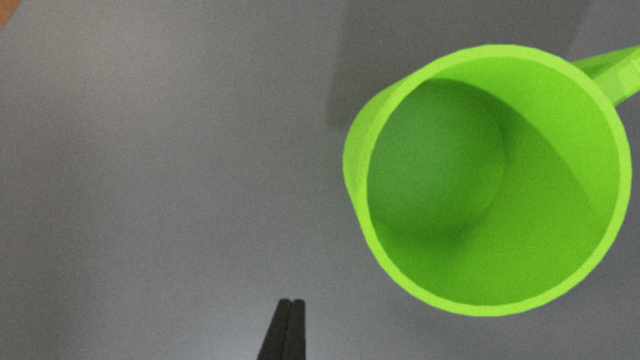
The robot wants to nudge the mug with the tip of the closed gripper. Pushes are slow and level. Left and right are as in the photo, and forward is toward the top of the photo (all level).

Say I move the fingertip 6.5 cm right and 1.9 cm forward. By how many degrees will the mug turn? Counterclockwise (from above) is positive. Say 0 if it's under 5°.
21

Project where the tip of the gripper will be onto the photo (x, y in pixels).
[461, 264]

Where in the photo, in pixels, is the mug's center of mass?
[456, 161]

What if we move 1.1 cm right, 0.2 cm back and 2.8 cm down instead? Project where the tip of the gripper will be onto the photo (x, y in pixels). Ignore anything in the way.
[321, 287]

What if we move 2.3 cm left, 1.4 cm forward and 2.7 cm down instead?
[246, 253]

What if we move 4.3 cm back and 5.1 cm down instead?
[300, 343]

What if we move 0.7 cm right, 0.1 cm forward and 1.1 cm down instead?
[310, 295]

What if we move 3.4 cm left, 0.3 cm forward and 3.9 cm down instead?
[228, 267]

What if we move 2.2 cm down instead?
[295, 288]
